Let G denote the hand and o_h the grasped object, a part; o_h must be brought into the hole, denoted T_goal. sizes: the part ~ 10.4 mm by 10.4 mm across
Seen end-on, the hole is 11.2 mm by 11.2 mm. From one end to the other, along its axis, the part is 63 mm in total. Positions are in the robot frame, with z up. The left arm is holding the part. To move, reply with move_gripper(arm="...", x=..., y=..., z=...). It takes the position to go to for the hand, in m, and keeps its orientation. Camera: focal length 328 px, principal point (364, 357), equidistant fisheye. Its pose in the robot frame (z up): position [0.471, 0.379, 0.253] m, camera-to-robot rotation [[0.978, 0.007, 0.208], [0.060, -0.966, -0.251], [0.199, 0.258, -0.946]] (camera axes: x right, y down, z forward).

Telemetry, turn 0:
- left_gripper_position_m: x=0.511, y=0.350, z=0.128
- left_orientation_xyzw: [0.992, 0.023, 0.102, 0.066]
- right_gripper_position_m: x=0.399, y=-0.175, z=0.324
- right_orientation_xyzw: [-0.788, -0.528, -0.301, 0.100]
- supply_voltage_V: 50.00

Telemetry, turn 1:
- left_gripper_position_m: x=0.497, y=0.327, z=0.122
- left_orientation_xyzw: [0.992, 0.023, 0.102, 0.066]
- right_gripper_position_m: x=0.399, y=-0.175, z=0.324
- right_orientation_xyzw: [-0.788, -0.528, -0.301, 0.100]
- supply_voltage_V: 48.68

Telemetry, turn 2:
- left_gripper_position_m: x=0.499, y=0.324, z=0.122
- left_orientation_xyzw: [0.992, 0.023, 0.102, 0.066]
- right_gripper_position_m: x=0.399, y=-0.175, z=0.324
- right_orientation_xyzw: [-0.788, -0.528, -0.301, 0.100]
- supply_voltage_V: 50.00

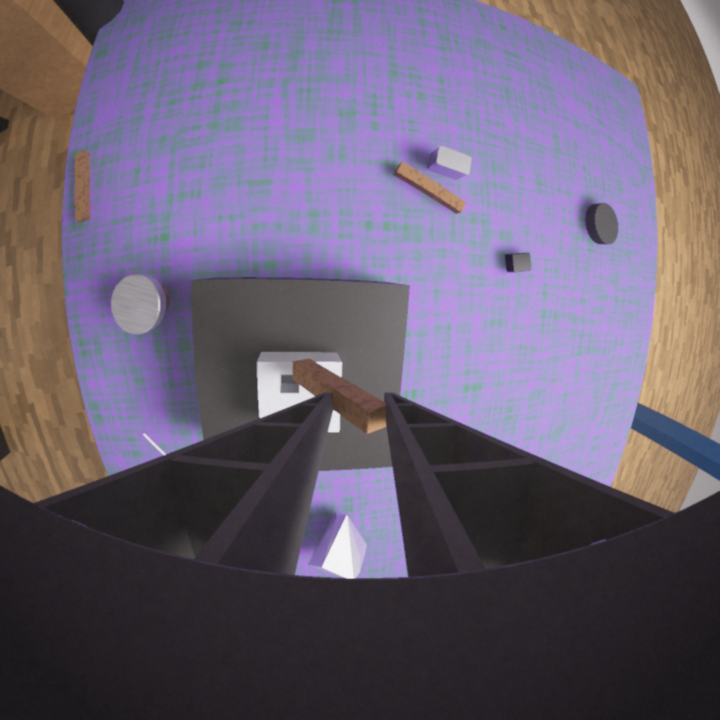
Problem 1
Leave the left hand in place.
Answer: move_gripper(arm="left", x=0.499, y=0.324, z=0.122)

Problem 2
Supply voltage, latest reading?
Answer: 50.00 V

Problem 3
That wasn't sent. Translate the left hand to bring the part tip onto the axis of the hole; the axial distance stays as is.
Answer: move_gripper(arm="left", x=0.493, y=0.314, z=0.122)
